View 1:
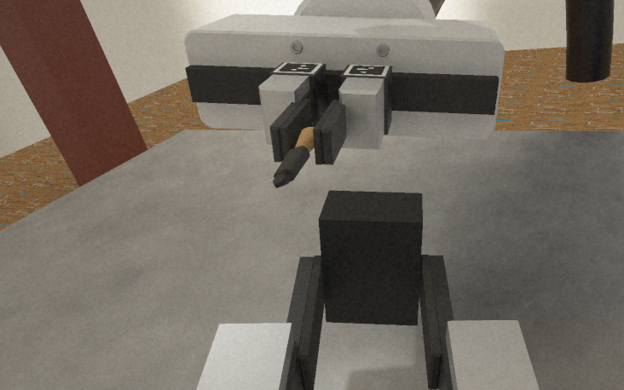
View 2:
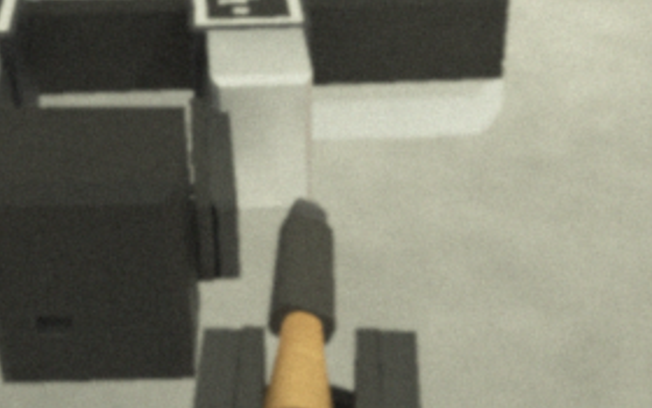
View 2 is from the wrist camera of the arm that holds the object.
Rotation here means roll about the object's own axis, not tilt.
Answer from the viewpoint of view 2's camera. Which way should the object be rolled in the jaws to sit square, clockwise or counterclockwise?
counterclockwise

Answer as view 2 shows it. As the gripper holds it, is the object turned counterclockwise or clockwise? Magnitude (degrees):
clockwise, 23°

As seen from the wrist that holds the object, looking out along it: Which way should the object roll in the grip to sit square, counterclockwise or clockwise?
counterclockwise
